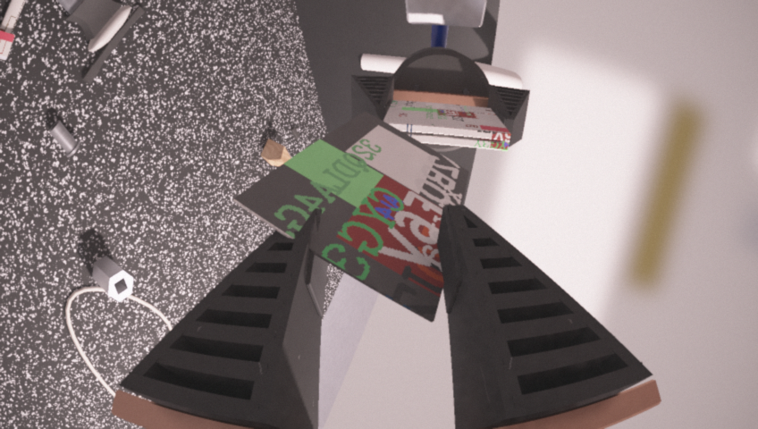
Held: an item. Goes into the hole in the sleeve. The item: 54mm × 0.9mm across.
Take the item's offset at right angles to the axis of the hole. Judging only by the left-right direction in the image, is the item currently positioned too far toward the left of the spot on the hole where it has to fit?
Yes

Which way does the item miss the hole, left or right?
left

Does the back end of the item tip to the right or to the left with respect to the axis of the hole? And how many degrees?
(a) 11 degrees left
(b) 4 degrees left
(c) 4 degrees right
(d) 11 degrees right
a

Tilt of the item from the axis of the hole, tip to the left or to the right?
right
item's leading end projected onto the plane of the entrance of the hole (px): (417, 133)
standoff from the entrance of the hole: 10.8 mm

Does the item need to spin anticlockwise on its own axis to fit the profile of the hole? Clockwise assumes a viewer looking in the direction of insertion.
yes

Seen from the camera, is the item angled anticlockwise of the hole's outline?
No
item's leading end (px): (416, 140)

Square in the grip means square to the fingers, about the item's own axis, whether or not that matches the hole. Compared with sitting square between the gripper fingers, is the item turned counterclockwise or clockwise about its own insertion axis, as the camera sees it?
Clockwise

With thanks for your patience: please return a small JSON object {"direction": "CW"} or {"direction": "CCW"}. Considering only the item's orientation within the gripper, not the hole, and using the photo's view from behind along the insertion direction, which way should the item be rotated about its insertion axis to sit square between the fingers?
{"direction": "CCW"}

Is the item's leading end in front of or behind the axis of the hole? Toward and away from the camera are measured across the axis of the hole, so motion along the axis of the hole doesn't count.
in front

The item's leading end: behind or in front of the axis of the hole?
in front
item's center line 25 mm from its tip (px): (402, 160)
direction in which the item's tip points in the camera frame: [0.33, -0.50, 0.80]
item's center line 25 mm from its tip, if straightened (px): (415, 162)
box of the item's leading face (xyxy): [367, 112, 466, 171]
